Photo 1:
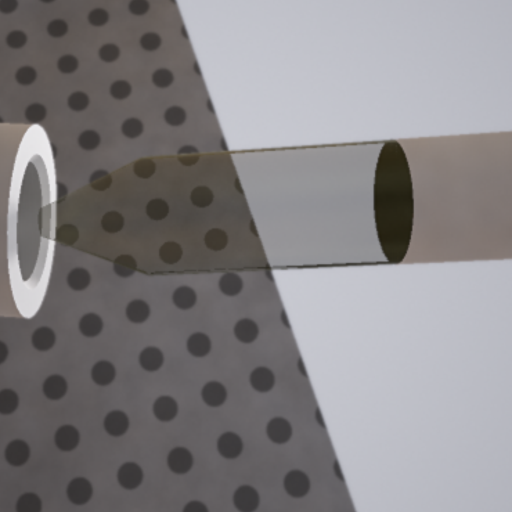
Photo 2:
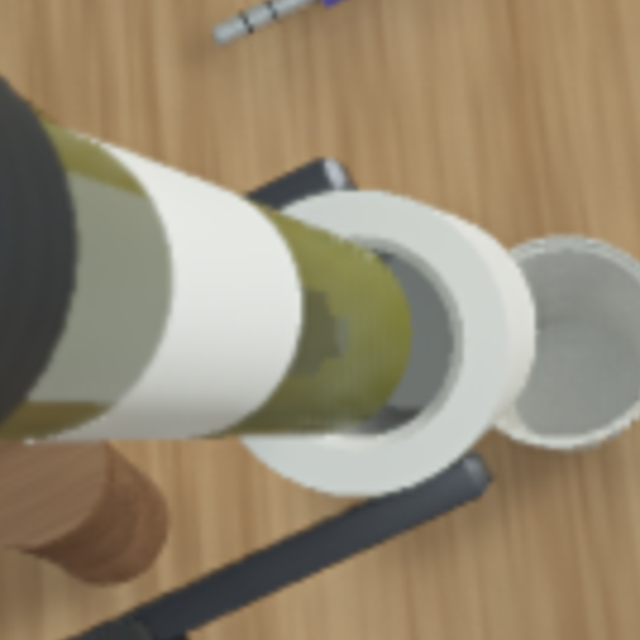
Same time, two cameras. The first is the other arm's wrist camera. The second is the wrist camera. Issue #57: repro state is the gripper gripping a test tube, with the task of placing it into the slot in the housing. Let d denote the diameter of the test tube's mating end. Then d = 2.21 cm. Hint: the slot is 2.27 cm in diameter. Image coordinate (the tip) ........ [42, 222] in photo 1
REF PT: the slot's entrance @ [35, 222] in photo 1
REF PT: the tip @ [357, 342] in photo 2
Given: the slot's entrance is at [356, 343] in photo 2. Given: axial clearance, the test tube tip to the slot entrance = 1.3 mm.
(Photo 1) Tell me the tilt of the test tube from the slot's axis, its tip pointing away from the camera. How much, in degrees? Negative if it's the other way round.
4
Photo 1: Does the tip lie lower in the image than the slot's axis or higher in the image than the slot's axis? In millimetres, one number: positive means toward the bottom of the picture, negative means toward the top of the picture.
0.0
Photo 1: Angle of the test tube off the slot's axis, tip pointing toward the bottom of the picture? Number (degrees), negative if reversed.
6
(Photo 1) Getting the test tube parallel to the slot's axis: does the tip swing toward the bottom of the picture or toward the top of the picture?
Up
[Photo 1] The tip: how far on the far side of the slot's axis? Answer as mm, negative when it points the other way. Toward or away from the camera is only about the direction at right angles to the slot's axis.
0.2
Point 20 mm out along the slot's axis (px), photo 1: [140, 227]
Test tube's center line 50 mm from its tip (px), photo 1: [311, 207]
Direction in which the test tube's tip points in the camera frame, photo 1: [-0.99, 0.05, 0.10]
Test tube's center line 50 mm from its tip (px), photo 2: [225, 318]
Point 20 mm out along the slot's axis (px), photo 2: [330, 348]
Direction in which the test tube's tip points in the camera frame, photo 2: [0.17, 0.04, 0.98]
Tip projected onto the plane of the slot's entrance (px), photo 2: [358, 342]
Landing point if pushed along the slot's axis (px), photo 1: [36, 222]
